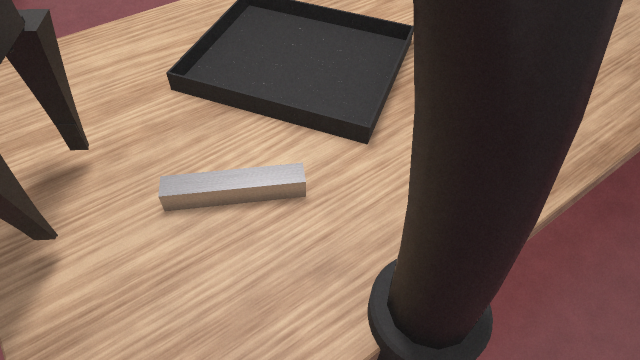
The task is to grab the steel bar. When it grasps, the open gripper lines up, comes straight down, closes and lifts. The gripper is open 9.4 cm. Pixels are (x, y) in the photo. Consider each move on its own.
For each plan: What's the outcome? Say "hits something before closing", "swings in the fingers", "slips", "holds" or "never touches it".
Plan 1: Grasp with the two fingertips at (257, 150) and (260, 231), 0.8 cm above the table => holds
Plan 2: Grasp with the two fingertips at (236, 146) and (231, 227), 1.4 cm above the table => holds
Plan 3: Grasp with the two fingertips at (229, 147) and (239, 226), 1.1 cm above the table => holds
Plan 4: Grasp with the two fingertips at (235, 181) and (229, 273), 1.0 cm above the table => hits something before closing
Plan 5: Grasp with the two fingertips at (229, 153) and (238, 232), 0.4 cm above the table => holds
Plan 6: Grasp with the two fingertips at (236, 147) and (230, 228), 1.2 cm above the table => holds
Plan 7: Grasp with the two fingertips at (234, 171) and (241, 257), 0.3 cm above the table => holds
